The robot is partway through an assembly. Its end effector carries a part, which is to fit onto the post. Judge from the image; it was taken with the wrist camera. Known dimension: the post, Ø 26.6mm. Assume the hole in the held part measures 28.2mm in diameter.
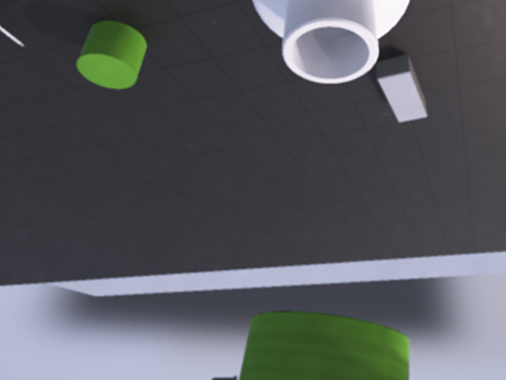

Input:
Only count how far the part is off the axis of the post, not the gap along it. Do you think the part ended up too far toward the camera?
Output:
No
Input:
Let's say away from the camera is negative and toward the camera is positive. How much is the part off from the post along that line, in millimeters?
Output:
-6 mm
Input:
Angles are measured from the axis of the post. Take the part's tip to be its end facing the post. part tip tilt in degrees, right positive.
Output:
6
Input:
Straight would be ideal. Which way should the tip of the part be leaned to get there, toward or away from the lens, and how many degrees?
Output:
Toward the lens, 3°
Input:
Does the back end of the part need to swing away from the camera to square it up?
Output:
Yes
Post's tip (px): x=330, y=54
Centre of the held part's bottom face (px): x=329, y=331
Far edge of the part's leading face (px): x=328, y=344
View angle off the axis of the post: 49 degrees
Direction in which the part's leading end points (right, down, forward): [0.12, -0.80, 0.59]
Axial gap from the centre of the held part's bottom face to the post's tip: 68 mm
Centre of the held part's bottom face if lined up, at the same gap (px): x=328, y=327
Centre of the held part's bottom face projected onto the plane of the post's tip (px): x=330, y=68
